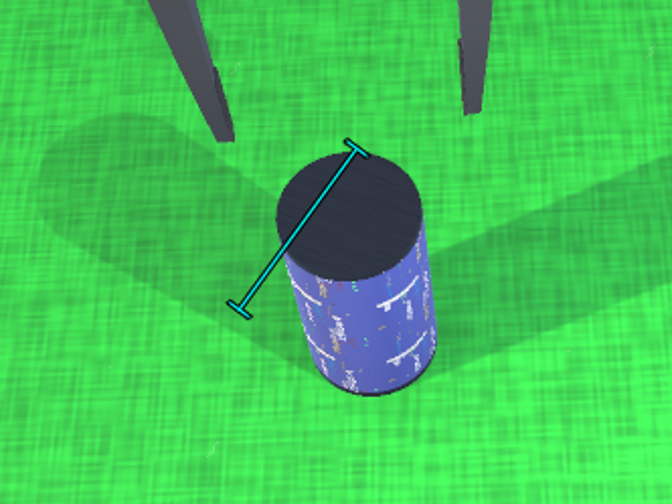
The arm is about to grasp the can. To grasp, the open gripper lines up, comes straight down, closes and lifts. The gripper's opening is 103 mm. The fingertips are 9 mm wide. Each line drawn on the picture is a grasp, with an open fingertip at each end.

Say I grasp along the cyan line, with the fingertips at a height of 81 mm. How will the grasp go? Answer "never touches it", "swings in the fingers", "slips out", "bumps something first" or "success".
slips out
